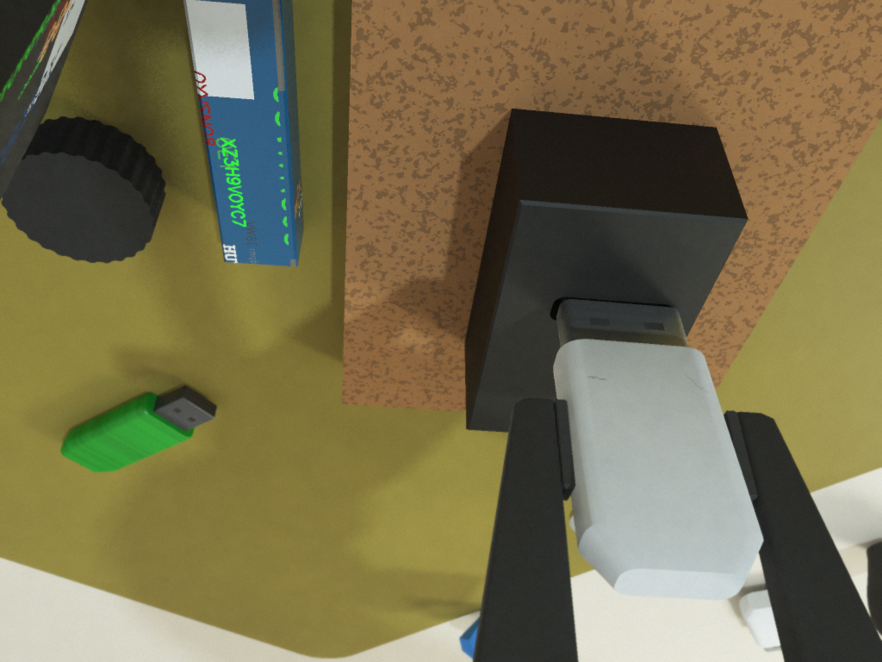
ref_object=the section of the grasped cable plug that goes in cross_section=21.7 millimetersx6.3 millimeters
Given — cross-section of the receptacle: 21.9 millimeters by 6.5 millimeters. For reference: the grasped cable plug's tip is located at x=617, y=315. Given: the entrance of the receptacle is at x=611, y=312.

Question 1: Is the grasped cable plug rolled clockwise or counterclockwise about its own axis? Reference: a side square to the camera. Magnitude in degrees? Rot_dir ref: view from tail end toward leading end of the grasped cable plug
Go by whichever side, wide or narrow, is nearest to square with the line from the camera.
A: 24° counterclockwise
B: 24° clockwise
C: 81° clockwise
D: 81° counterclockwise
B
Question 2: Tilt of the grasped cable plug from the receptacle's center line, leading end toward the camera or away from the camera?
away
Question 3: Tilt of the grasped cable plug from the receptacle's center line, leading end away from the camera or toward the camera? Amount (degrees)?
6° away
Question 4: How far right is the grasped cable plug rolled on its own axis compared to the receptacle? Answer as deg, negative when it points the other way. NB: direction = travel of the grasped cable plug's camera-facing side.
0
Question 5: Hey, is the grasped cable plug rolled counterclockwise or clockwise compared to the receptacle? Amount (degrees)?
0°
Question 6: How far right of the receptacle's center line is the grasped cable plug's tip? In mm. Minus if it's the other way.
0.9
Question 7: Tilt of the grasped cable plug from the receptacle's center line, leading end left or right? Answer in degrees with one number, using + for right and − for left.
-2
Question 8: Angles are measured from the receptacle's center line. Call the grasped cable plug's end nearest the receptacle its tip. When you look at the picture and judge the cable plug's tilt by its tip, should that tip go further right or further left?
The tip should go further right.
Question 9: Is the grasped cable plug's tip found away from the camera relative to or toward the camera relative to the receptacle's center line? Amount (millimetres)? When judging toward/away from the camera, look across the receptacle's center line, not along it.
0.3 mm away
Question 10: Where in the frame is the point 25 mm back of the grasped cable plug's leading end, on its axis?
x=641, y=422
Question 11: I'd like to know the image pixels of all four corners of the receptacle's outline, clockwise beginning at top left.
x=555, y=296, x=676, y=305, x=665, y=328, x=547, y=320
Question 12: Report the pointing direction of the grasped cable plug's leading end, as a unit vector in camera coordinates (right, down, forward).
[0.00, -0.69, 0.72]
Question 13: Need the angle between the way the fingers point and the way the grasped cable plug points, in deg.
9
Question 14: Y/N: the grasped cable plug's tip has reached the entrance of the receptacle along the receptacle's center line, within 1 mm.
yes
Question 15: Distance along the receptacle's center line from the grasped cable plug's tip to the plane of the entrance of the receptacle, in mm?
0.5 mm
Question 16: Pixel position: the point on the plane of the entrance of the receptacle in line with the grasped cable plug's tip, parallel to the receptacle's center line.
x=616, y=313
